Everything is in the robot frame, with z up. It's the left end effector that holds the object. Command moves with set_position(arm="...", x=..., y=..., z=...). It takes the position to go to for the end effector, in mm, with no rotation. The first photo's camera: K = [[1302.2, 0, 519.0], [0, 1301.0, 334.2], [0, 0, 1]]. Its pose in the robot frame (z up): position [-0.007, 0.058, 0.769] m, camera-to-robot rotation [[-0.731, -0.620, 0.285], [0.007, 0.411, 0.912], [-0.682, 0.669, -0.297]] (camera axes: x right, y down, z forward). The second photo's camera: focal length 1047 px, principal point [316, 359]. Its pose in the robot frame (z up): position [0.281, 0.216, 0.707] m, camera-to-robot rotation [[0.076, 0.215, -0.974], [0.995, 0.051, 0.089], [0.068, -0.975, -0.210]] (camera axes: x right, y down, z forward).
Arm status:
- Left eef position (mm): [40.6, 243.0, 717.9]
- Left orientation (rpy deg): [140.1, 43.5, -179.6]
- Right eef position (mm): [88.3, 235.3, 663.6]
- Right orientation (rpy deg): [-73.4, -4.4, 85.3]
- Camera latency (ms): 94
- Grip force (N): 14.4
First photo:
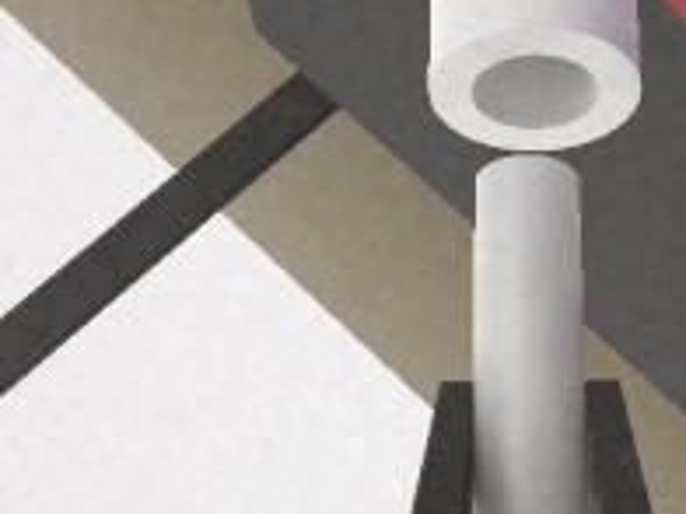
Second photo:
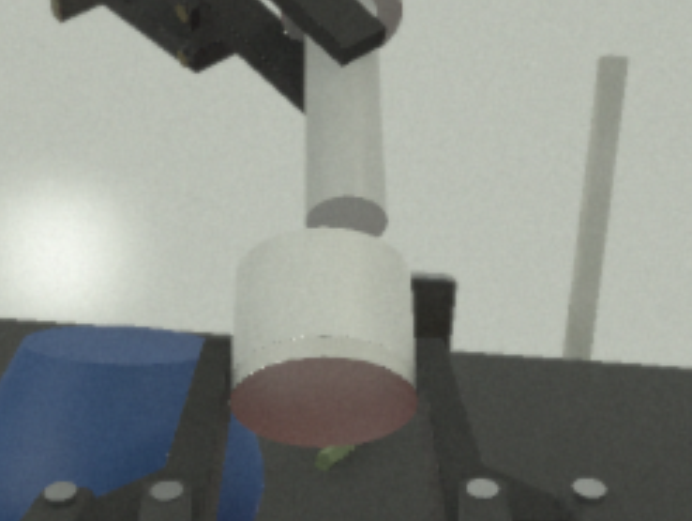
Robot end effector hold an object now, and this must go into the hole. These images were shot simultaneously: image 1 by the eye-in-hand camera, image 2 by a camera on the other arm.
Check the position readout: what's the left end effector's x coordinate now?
40.6 mm
